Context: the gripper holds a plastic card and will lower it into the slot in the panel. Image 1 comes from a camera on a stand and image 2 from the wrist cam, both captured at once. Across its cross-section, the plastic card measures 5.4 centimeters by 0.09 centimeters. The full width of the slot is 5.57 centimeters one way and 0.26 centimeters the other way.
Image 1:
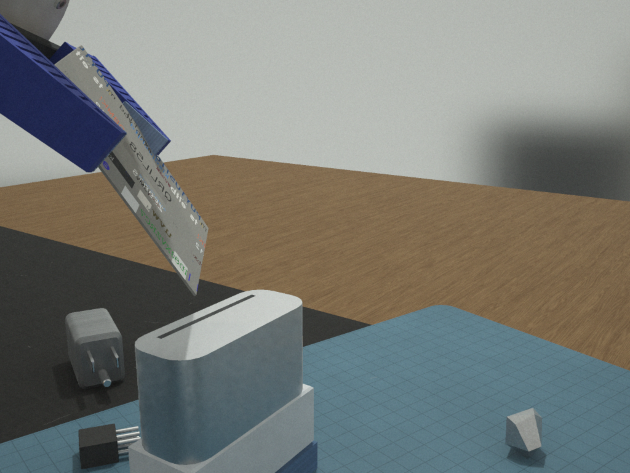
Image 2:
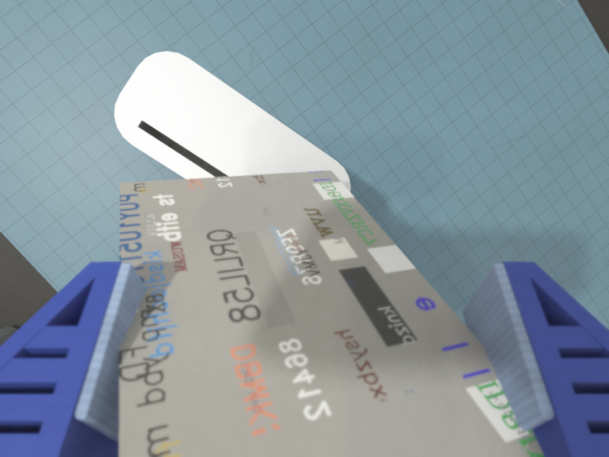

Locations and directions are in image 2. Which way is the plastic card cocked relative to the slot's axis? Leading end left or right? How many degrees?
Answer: Left, 12°
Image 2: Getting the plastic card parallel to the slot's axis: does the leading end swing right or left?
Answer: Right
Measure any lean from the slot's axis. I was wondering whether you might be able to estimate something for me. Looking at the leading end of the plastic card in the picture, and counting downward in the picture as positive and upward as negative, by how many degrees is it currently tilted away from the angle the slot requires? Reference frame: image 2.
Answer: -28°
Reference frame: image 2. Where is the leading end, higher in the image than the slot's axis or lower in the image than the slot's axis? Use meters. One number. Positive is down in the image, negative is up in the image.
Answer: 0.0013
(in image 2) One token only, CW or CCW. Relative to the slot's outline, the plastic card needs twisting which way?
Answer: CW
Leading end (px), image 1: (202, 259)
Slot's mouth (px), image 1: (210, 314)
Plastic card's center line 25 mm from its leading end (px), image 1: (165, 207)
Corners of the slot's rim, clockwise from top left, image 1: (156, 337), (251, 294), (256, 295), (161, 338)
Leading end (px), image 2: (234, 177)
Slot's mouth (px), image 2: (219, 174)
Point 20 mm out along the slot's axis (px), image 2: (215, 172)
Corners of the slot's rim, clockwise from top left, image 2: (141, 119), (295, 219), (291, 226), (137, 126)
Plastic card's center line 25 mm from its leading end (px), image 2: (258, 231)
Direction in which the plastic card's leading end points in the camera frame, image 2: [-0.33, -0.55, 0.77]
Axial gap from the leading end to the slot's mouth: 0.0246 m
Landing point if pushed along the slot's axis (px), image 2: (235, 179)
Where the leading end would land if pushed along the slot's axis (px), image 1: (204, 319)
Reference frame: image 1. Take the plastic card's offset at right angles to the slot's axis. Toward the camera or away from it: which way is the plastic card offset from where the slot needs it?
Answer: Toward
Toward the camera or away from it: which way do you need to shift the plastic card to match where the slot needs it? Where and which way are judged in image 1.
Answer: Away
